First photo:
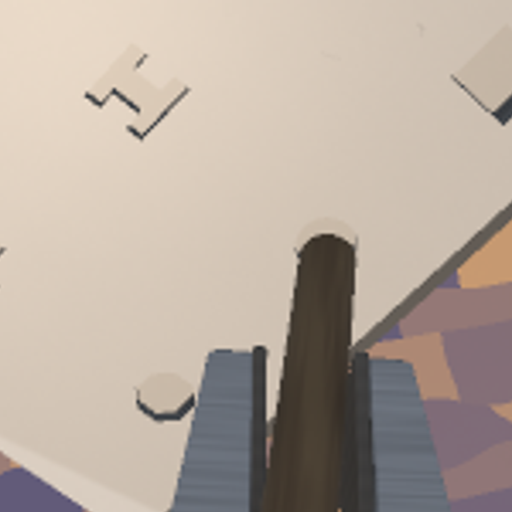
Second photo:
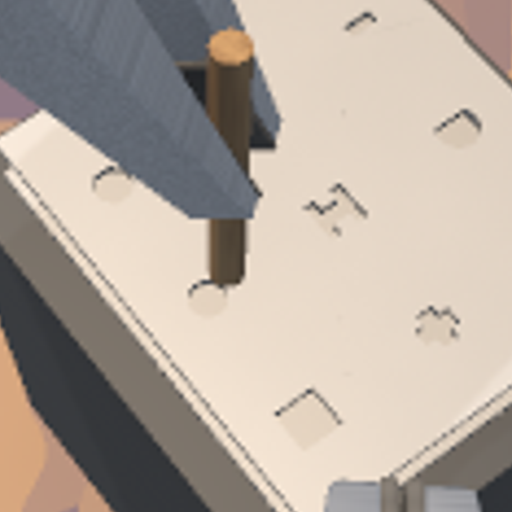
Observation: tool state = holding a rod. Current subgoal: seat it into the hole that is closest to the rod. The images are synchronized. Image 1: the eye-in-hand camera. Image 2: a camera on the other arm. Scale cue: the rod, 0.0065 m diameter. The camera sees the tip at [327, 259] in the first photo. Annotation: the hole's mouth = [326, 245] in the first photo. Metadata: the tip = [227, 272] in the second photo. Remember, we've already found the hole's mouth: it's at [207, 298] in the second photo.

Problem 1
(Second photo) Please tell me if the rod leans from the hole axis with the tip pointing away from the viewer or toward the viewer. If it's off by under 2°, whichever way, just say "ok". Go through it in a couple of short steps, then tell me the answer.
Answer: If it were straight, the rod would be seen about 27° from end-on
It's seen about 34° from end-on
Its rear end leans 34 - 27 = 7° away from the viewer, so its tip points toward the viewer
So: toward
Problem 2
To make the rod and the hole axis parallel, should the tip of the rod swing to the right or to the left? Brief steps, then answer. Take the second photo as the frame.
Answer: Tip at [227, 272]
50 mm back along its center line: [230, 82]
If it were straight, that would be at [219, 115]
The difference has a component of 13.0 px to the right
At about 6.83 px/mm, that's 13.0 / 6.83 = 1.9 mm
Its rear end leans asin(1.9 / 50) = 2° that way, so its tip points to the left
So: right
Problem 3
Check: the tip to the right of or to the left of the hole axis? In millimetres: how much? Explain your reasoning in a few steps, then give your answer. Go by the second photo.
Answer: Tip at [227, 272], hole at [207, 298]
Gap along the axis ≈ 10.5 mm
Pushed straight in, it lands at [228, 298]
Its miss has a component of 20.5 px to the right
Scale that way ≈ 5.48 px/mm
Offset = 20.5 / 5.48 = 3.7 mm
So: right, 3.7 mm
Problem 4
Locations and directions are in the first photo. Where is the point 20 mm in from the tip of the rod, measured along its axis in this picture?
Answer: [317, 352]
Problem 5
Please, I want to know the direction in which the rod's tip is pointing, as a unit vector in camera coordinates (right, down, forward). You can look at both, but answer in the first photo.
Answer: [0.13, -0.50, 0.85]
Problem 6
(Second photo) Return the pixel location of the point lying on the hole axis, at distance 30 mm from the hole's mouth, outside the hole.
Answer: [201, 218]
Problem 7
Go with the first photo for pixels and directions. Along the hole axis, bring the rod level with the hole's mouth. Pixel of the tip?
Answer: [321, 218]
